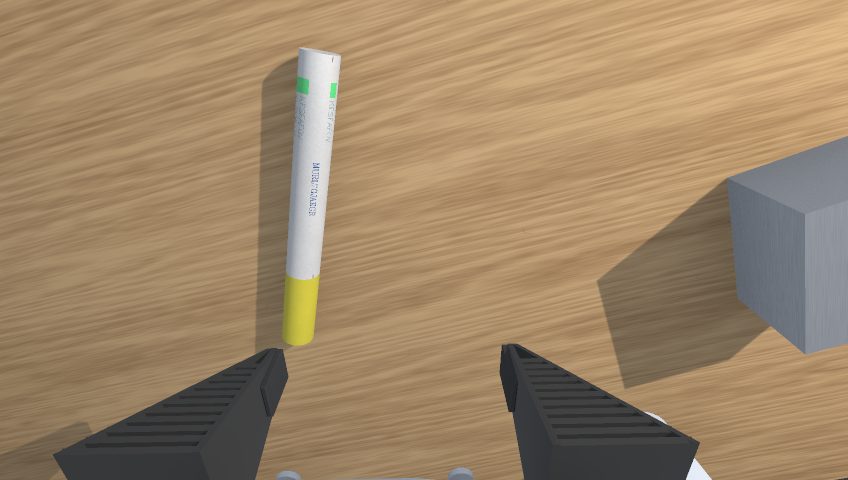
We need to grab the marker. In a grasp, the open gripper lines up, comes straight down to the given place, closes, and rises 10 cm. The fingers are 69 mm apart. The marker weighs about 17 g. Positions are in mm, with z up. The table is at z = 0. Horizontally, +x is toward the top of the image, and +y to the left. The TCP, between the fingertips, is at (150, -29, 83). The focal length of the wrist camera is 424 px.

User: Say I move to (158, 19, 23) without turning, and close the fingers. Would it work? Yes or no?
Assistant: No
